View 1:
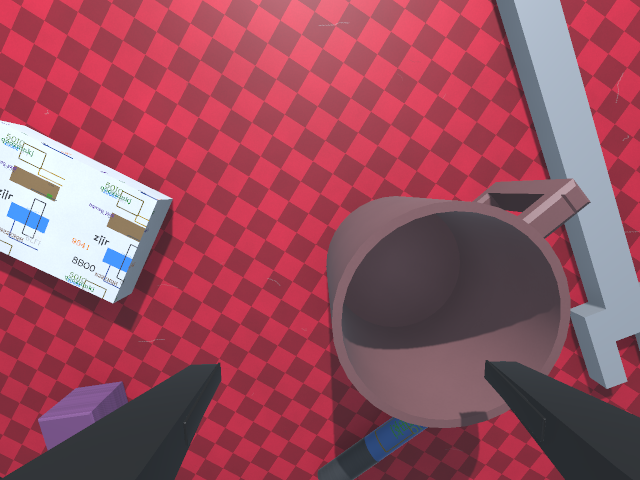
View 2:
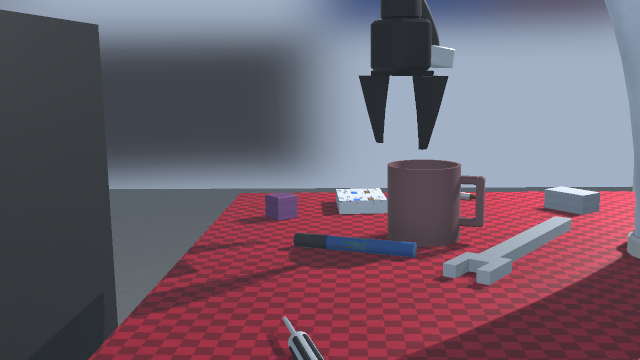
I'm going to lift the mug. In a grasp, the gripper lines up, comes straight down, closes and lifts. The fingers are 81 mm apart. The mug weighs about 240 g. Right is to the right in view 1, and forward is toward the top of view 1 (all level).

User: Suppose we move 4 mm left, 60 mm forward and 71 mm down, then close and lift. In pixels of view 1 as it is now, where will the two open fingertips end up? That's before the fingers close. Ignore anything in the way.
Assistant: [250, 180] and [413, 179]

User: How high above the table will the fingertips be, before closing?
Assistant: 36 mm

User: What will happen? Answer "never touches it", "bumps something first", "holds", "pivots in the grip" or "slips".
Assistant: never touches it

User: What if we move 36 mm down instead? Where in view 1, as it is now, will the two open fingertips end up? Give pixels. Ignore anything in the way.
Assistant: [246, 323] and [441, 321]

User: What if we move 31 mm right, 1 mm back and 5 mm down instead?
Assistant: [323, 363] and [573, 361]
